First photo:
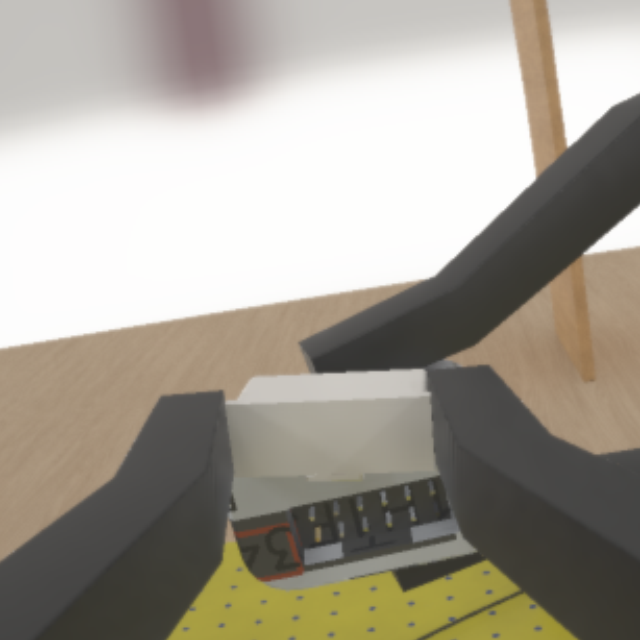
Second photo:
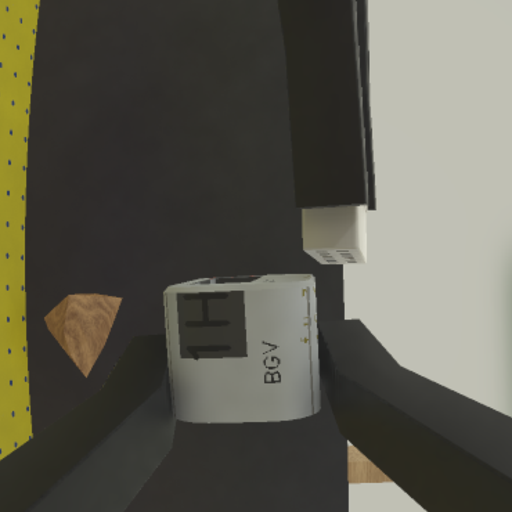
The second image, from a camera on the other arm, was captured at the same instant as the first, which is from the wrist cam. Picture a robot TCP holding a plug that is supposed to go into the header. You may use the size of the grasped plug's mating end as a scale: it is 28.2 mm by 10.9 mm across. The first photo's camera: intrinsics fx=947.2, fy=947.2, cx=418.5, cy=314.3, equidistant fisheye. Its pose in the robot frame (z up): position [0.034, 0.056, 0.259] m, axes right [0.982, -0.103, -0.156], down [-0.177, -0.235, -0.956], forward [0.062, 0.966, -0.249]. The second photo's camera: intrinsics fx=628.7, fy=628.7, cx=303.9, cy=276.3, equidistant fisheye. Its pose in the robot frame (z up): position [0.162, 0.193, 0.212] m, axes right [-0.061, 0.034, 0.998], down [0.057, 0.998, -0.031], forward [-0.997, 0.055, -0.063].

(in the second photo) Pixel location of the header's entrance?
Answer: (231, 280)

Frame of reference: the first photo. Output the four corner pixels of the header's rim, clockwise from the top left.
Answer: (284, 508), (451, 472), (464, 531), (301, 566)

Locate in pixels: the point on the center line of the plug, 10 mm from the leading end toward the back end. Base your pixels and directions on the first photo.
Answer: (332, 428)

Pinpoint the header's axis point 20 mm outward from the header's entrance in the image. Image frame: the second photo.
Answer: (226, 186)

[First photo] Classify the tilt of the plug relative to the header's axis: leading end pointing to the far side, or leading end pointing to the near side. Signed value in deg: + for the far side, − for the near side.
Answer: 1

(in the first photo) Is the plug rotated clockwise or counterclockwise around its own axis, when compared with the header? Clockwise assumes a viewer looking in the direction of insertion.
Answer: clockwise

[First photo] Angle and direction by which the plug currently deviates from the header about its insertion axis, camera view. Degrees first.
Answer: 8° clockwise

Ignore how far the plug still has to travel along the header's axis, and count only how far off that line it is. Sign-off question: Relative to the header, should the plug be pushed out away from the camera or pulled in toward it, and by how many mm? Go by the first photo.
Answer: Out away from the camera, 22.6 mm

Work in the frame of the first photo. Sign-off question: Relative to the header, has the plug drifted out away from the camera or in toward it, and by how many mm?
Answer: In toward the camera, 22.6 mm

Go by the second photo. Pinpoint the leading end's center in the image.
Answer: (337, 257)

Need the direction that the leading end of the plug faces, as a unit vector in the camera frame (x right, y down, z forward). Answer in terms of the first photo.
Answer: [0.04, -0.24, 0.97]

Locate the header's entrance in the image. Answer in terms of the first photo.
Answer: (375, 520)

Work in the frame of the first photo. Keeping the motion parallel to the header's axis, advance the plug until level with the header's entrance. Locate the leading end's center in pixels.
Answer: (340, 397)

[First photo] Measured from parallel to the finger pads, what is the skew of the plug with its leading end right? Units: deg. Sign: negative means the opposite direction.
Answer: 9

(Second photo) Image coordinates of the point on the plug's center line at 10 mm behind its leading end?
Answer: (337, 211)

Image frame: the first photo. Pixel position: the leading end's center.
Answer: (340, 405)

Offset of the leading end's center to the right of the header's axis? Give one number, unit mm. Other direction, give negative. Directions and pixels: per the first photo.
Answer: -4.3

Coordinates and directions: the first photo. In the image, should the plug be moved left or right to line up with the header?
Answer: Right

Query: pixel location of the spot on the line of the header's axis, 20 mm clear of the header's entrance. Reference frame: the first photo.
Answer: (381, 580)

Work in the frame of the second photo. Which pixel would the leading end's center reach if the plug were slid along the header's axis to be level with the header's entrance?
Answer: (338, 275)

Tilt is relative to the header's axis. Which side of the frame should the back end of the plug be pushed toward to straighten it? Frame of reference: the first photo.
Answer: Right

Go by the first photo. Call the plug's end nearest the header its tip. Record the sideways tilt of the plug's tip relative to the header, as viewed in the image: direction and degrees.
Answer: Right, 7°

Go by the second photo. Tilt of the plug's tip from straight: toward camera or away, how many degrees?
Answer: Toward, 7°
